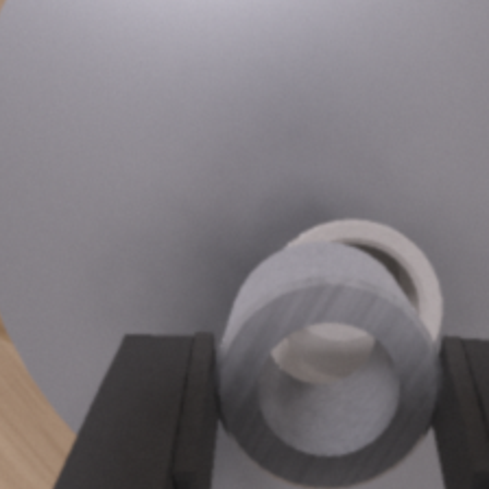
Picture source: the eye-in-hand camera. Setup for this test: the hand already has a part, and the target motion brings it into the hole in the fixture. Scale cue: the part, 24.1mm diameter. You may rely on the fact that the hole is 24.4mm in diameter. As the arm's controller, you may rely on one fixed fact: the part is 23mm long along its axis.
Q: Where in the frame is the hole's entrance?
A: [351, 314]

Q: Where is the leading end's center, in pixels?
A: [321, 332]

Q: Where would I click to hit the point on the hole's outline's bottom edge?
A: [351, 380]

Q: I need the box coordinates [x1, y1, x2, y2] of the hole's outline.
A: [281, 244, 420, 380]

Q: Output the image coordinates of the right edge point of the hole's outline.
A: [420, 313]

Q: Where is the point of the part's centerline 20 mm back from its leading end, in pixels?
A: [328, 382]

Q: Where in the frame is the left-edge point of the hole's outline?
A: [281, 316]

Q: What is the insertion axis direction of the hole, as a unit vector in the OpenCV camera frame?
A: [-0.07, -0.36, 0.93]

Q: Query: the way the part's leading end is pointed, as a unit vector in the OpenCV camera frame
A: [-0.07, -0.36, 0.93]

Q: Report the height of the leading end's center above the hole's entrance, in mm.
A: 28 mm

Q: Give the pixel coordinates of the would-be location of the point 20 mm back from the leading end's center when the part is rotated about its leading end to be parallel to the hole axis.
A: [328, 382]

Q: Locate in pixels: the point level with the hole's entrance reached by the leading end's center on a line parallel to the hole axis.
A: [314, 288]

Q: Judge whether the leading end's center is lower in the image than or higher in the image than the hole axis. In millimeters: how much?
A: Higher, 5 mm

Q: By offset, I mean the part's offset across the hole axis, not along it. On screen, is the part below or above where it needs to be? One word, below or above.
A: above
